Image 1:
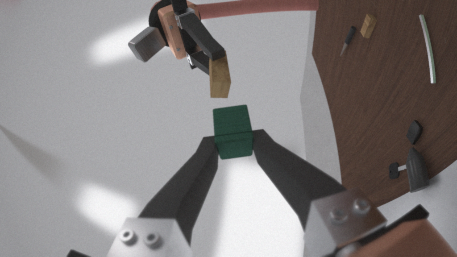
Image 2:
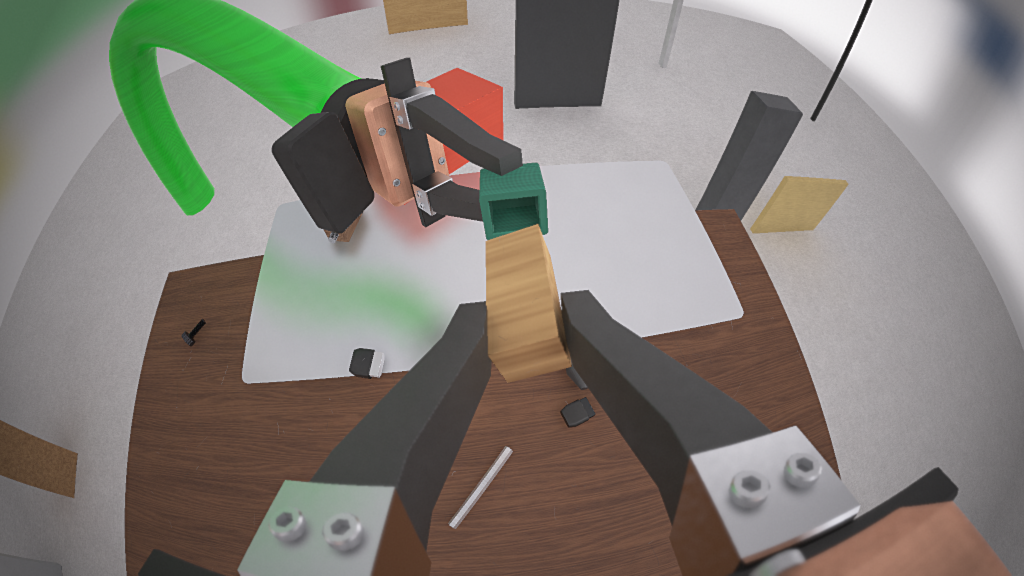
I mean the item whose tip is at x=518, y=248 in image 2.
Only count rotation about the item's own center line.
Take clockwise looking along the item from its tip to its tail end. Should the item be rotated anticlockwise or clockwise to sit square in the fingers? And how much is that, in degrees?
Anticlockwise, 14°

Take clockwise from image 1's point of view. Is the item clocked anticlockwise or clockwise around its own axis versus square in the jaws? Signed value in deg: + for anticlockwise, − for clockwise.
-14

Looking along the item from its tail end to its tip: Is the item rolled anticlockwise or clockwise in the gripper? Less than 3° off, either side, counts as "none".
Anticlockwise

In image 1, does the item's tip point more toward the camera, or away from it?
Toward

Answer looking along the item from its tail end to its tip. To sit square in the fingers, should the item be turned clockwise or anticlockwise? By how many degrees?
Clockwise, 14°
